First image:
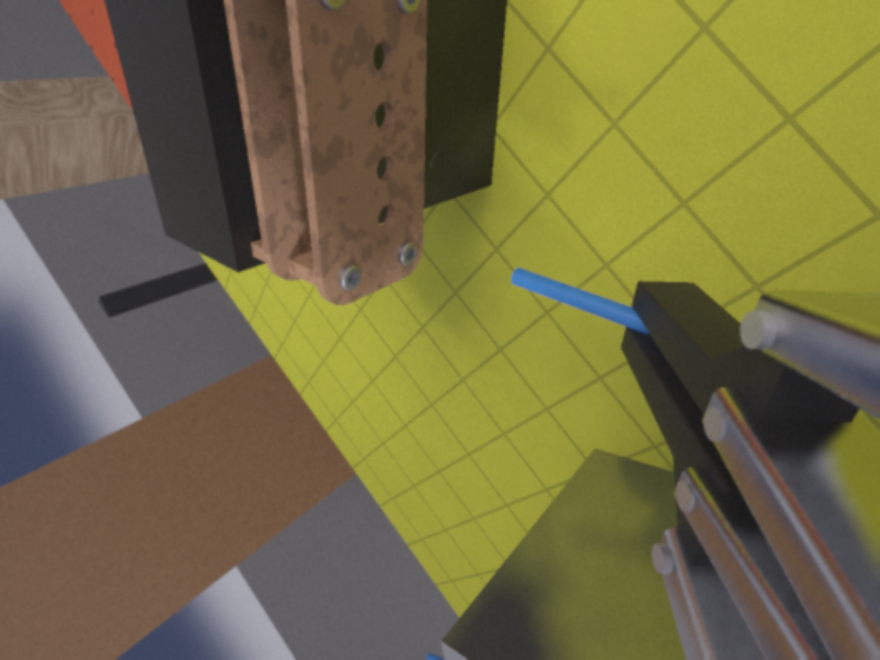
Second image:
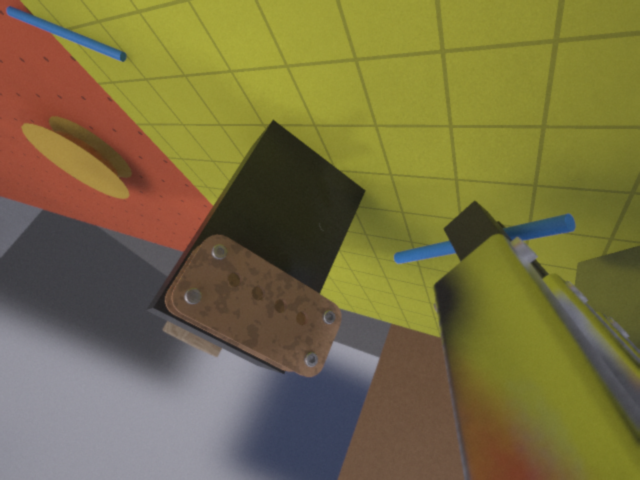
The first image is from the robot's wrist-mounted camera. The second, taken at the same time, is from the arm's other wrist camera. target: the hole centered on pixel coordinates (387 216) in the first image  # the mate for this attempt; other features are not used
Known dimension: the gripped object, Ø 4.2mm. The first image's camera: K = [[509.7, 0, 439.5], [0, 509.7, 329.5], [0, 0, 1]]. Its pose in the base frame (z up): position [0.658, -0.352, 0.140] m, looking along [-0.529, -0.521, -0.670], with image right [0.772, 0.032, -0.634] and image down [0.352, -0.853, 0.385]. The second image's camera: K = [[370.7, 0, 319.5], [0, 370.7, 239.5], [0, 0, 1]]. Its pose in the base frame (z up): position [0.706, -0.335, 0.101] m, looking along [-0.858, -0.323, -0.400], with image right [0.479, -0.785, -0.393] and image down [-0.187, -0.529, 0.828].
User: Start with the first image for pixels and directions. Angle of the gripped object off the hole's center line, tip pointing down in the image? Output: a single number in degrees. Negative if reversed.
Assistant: -0.7

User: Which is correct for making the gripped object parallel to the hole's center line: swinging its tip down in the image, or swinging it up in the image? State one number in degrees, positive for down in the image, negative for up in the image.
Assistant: 0.7

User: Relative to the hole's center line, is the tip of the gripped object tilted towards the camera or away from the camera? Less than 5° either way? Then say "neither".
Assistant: neither

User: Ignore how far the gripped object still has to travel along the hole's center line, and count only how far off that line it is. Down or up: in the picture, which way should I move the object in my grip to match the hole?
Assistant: up

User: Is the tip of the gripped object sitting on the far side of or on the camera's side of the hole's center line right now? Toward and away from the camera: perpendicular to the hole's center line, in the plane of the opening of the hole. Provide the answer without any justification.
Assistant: far side

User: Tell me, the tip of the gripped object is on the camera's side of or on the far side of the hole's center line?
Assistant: far side
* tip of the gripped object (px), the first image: x=516, y=275
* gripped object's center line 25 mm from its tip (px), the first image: x=614, y=311
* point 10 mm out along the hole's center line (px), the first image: x=428, y=230
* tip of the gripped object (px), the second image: x=398, y=257
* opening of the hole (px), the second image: x=302, y=318
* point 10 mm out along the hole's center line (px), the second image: x=316, y=318
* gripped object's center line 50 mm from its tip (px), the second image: x=532, y=230
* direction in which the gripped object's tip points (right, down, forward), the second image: [-0.49, 0.18, 0.85]
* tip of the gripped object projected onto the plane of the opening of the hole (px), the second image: x=383, y=261
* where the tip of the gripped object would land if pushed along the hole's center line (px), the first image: x=486, y=265

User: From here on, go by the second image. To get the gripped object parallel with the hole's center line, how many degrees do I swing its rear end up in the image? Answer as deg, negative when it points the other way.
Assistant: 0.5
